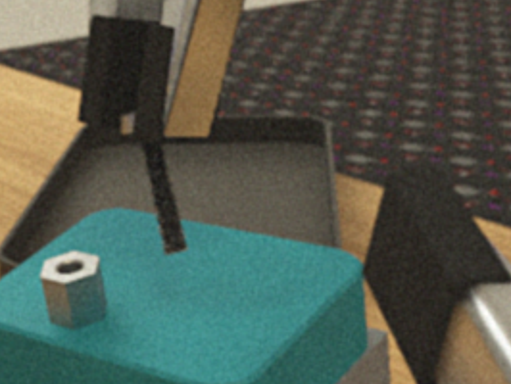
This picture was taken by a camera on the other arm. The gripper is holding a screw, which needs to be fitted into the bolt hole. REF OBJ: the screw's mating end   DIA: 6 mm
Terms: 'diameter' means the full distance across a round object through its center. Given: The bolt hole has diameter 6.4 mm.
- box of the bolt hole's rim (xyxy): [56, 260, 82, 273]

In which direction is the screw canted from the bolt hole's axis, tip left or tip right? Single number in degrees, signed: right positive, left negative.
3

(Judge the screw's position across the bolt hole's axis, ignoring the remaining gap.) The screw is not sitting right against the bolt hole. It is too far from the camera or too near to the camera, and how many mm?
Too near to the camera, by 10 mm.

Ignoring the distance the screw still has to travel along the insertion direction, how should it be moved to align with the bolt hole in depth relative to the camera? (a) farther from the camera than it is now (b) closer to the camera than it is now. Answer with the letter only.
a

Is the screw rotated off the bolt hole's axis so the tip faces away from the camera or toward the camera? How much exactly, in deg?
toward, 22°

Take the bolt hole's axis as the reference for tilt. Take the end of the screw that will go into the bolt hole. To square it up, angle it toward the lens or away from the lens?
Away from the lens
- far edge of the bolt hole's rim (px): (69,260)
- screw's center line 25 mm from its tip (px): (151,146)
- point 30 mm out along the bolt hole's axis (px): (47,154)
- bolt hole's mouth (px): (69,266)
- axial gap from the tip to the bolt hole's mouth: 5 mm

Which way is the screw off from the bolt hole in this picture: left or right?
right

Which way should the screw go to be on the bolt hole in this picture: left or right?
left
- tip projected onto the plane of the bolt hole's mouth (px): (178,269)
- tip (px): (176,252)
